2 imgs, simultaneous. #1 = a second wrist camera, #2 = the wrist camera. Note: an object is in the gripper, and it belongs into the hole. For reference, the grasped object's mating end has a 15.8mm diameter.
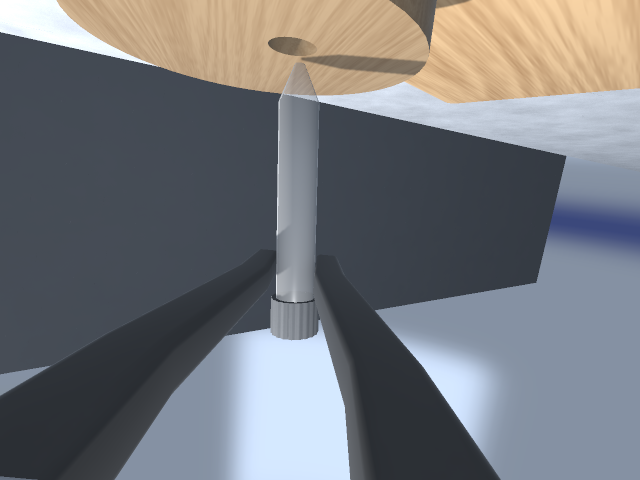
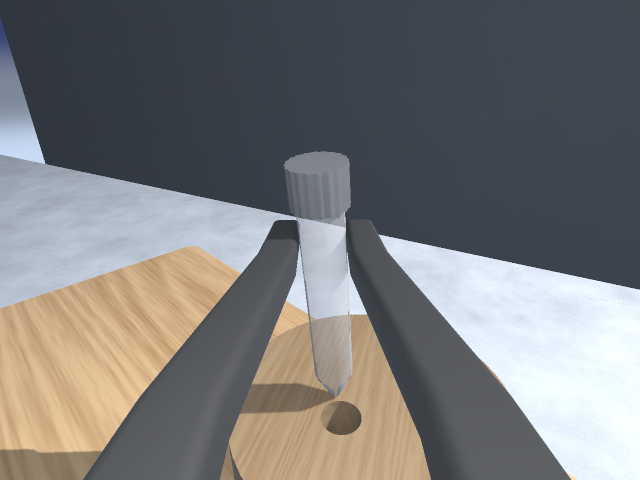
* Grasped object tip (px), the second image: (335, 392)
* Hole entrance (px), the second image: (340, 417)
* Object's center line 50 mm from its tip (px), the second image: (328, 305)
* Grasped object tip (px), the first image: (299, 64)

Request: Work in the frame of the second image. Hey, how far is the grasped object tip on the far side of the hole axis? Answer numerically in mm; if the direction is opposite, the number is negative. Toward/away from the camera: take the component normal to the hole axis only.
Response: 11

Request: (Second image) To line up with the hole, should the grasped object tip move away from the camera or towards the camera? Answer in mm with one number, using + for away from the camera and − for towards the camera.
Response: -11
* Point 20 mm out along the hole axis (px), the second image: (341, 380)
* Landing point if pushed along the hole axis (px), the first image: (300, 58)
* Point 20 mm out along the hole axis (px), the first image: (288, 107)
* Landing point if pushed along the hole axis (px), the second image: (335, 396)
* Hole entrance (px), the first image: (292, 47)

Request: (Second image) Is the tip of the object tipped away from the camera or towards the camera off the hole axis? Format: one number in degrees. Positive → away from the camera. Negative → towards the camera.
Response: 6.6

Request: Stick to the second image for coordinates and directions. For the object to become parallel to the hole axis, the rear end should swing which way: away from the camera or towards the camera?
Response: Away
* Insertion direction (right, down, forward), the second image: [0.01, 0.91, 0.42]
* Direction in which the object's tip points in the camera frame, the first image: [0.03, -1.00, -0.09]
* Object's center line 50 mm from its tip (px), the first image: (297, 195)
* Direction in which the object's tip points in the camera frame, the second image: [0.08, 0.86, 0.51]

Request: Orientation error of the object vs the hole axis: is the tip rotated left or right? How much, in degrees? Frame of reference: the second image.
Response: Right, 3.3°

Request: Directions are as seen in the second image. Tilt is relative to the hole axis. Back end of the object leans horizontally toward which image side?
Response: Left

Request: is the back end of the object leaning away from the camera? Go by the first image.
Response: no
